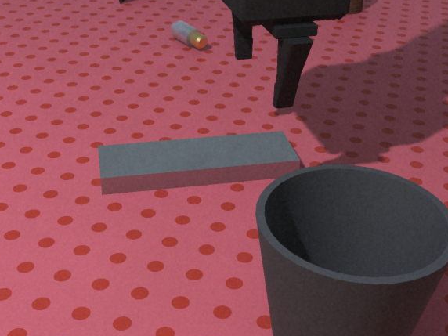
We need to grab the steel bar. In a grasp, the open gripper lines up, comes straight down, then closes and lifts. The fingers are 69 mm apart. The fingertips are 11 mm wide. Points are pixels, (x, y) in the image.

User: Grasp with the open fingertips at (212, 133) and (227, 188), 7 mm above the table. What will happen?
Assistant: It's held firmly, and lifts cleanly.
